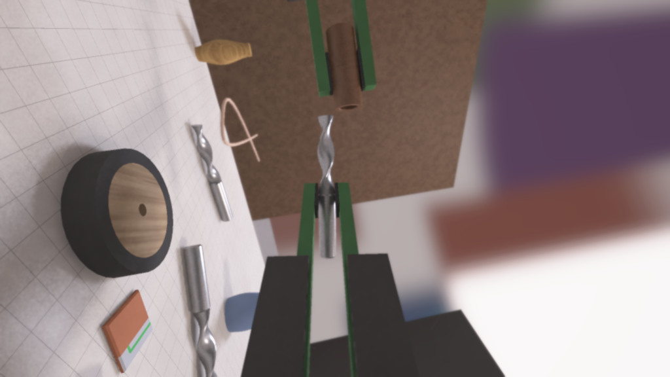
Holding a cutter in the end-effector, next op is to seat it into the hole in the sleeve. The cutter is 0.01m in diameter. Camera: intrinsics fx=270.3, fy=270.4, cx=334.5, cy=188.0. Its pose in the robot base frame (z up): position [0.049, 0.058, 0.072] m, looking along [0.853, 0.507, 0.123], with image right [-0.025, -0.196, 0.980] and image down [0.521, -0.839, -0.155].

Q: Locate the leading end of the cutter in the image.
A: (325, 116)
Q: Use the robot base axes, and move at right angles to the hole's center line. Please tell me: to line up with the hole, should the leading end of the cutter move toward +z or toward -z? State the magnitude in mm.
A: 14 mm +z
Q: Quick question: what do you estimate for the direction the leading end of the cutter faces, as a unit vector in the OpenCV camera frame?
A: [-0.02, -1.00, -0.02]
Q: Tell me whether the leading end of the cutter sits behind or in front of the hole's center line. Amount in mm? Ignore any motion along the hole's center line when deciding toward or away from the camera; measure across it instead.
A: Can't tell exactly from this view: somewhere between 4 mm in front and 7 mm behind. A closer look or another angle would help.
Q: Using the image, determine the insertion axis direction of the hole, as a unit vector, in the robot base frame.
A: [-0.56, 0.83, 0.03]
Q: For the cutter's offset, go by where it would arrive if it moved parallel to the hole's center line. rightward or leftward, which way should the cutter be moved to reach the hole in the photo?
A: rightward
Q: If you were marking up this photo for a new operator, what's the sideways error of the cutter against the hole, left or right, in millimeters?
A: Left, 14 mm
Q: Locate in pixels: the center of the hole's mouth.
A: (348, 108)
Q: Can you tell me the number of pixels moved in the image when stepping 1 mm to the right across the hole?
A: 1.7
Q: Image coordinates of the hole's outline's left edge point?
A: (340, 109)
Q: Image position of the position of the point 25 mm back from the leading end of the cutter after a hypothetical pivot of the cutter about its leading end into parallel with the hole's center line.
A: (330, 158)
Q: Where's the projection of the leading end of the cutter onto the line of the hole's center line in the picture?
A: (349, 113)
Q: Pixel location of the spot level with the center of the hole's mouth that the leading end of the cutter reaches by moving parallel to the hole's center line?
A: (324, 110)
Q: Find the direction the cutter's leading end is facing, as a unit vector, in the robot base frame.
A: [-0.54, 0.83, 0.14]
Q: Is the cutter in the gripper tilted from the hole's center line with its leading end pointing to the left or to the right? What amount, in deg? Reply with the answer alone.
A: 6° right
